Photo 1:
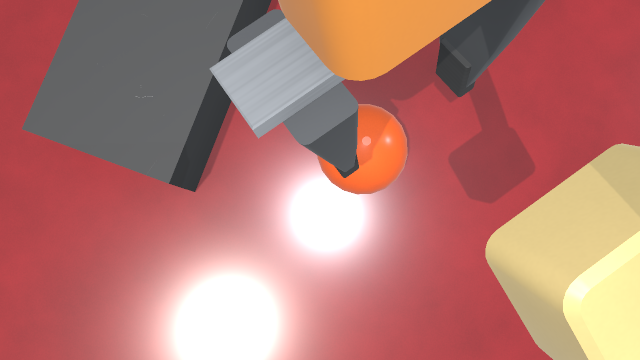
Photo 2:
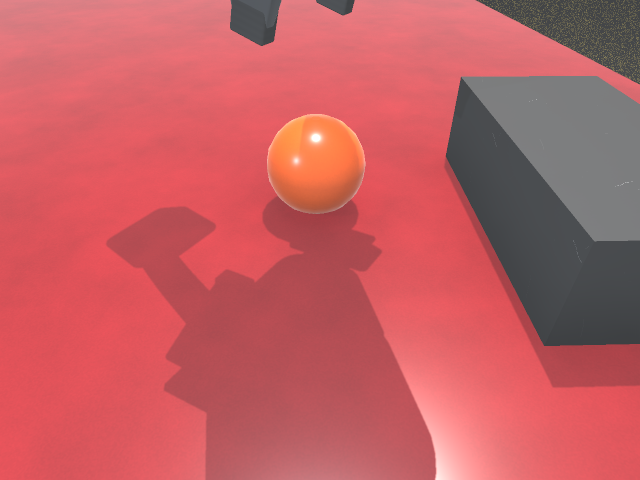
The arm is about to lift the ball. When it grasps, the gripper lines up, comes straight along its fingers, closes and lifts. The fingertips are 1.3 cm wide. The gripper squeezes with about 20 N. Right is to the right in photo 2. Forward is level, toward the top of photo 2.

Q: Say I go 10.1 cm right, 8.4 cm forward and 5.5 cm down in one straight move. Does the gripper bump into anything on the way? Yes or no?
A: Yes
